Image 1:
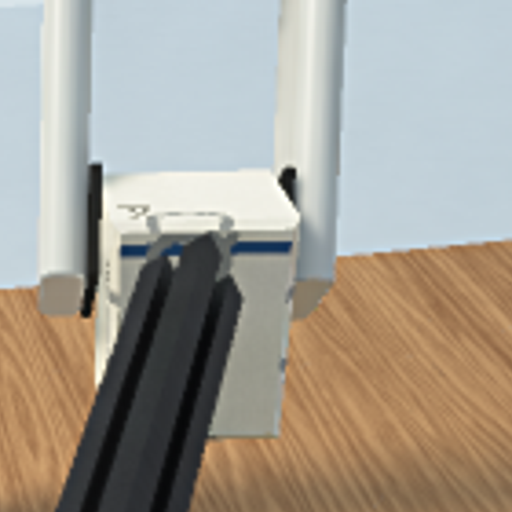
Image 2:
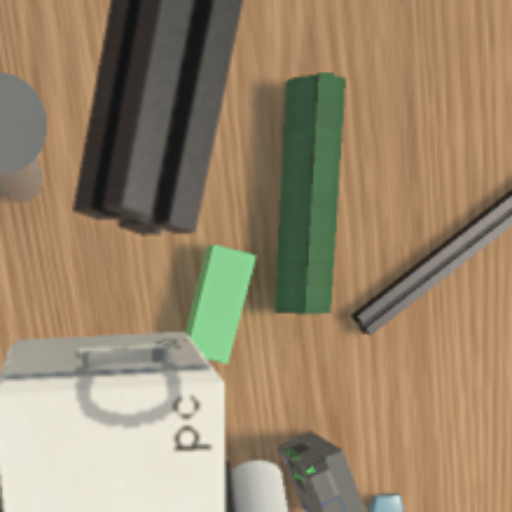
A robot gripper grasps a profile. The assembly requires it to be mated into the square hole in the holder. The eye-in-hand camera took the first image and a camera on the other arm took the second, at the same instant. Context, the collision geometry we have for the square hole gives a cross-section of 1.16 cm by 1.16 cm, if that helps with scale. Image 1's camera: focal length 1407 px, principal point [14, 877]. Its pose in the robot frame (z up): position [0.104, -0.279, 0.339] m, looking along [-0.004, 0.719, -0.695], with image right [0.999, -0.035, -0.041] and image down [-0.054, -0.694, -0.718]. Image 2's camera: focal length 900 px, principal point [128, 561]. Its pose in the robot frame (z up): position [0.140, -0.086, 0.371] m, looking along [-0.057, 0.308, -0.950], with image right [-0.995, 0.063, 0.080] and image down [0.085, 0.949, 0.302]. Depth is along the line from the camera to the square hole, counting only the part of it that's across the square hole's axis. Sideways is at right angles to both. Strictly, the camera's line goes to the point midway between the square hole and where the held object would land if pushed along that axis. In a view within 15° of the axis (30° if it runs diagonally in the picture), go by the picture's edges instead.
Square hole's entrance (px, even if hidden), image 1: [179, 329]
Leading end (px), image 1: [192, 281]
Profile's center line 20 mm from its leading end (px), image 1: [168, 363]
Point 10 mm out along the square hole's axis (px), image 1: [187, 352]
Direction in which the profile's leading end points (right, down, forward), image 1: [0.23, -0.76, 0.61]
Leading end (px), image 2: [133, 221]
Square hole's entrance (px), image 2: [127, 354]
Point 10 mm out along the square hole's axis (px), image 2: [124, 273]
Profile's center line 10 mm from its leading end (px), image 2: [151, 127]
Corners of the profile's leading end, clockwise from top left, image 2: [72, 211], [122, 206], [195, 232], [142, 235]
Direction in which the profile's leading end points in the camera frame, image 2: [-0.20, 0.97, 0.17]
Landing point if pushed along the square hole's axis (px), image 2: [138, 371]
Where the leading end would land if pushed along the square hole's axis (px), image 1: [179, 247]

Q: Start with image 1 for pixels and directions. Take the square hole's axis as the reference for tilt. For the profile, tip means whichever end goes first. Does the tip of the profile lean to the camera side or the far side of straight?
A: It leans to the camera side, by 5.7°.

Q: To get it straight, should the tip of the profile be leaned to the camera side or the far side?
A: Lean it 5.7° to the far side.

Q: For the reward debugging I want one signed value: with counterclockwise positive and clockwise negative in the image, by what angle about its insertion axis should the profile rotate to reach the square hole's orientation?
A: -30.8°

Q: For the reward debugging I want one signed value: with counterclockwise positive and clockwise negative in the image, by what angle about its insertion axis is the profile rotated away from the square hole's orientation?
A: 30.8°

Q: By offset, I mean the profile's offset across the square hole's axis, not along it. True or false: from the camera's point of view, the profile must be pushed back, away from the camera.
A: True

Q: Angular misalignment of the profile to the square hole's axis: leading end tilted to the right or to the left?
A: Right

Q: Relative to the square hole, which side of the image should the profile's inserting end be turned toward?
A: Left

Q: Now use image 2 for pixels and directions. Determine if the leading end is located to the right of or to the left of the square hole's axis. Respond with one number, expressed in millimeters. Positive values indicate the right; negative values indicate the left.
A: +1.3

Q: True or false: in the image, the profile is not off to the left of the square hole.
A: True
